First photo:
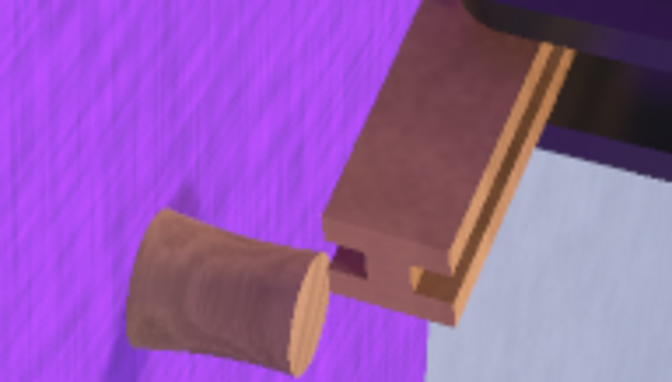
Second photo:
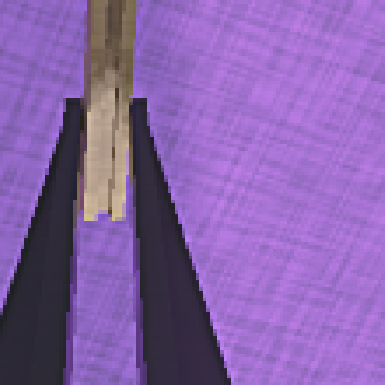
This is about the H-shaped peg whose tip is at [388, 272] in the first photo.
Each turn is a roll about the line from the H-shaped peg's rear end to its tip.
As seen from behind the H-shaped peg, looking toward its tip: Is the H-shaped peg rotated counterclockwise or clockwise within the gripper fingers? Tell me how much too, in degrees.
8 degrees counterclockwise
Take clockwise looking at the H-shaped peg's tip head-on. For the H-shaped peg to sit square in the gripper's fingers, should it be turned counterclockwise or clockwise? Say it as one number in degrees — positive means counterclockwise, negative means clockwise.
8
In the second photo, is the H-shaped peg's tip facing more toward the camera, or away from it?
away
